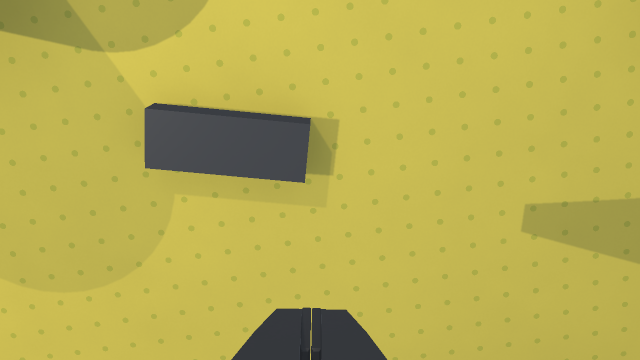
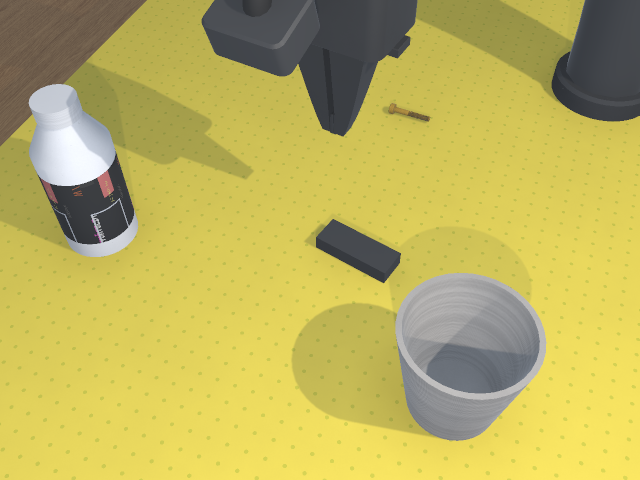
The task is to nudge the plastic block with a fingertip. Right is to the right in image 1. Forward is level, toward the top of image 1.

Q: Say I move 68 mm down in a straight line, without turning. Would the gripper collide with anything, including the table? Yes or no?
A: No
